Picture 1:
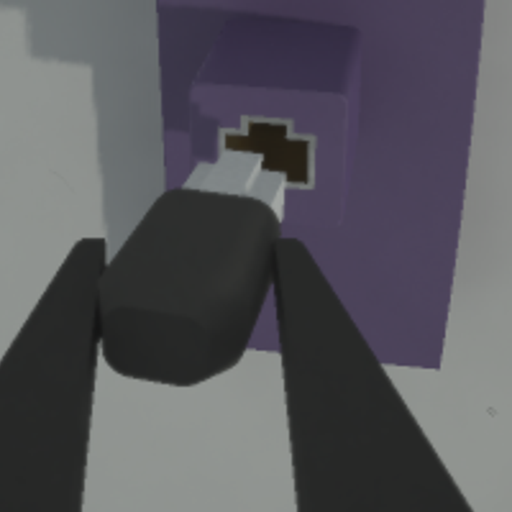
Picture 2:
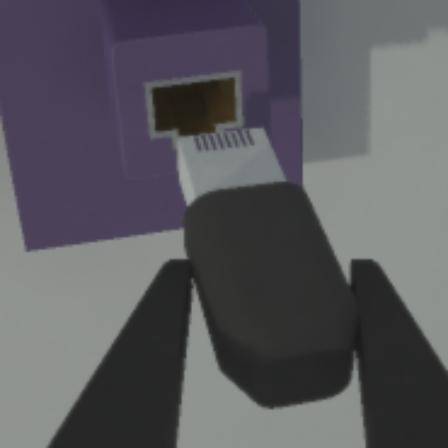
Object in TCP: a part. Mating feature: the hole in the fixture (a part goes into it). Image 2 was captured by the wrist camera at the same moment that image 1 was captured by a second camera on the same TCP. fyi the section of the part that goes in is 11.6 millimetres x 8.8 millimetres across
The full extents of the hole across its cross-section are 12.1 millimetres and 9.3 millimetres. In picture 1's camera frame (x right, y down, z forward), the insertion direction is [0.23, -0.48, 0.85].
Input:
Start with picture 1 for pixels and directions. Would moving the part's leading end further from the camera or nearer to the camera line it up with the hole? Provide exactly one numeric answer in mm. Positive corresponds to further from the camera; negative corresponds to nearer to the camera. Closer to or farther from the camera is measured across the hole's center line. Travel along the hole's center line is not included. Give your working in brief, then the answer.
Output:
Picture 1: tip at x=241, y=189, hole at x=266, y=158
Picture 2: tip at x=220, y=151, hole at x=194, y=104
Let g be the gap along the axis, d the offset away from picture 1's camera, and s the offset to the right in picture 1
s ≈ -1.8 mm
In picture 1 it looks 5.0 mm out along the axis: 0.51 g + 0.86 d + 0.01 s = 5.0
In picture 2 it looks 7.1 mm out along the axis: 0.43 g - 0.76 d - 0.49 s = 7.1
Solving: g = 12.1 mm, d = -1.3 mm
=> 1.3

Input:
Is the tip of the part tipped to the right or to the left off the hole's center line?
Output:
right

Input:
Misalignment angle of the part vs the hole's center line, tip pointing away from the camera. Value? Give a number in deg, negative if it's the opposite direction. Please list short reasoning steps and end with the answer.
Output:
If it were straight, the part would be seen about 33° from end-on
It's seen about 25° from end-on
Its rear end leans 33 - 25 = 8° nearer to the camera, so its tip points further from the camera
=> 8
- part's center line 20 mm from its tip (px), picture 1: x=205, y=254
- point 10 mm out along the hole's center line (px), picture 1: x=254, y=194
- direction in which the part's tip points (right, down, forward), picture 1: [0.25, -0.34, 0.91]
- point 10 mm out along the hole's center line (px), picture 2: x=206, y=134
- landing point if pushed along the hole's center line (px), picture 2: x=204, y=114
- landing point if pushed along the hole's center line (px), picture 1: x=257, y=146

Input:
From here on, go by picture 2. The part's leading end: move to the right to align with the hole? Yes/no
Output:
no

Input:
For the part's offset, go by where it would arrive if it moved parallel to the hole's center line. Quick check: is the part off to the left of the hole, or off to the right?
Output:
It's off to the right.
